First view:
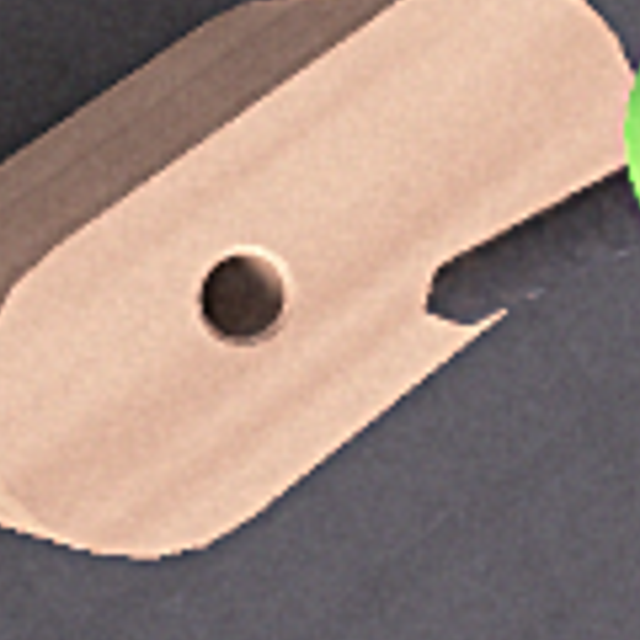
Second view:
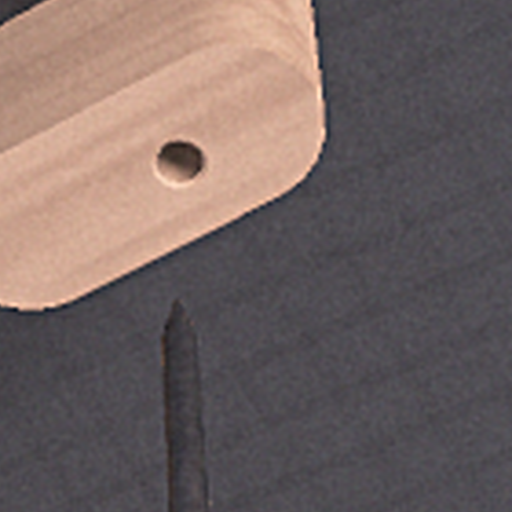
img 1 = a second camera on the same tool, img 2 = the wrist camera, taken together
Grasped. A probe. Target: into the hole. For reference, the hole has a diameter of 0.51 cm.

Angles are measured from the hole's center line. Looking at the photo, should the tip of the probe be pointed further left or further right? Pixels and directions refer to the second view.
It should be pointed further right.

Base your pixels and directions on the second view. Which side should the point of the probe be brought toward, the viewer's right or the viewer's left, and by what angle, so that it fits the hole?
The viewer's right, 3°

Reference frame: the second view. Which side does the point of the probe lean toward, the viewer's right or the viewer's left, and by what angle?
The viewer's left, 3°

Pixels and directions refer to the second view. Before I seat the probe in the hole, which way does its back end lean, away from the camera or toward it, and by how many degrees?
Away from the camera, by 12 degrees.
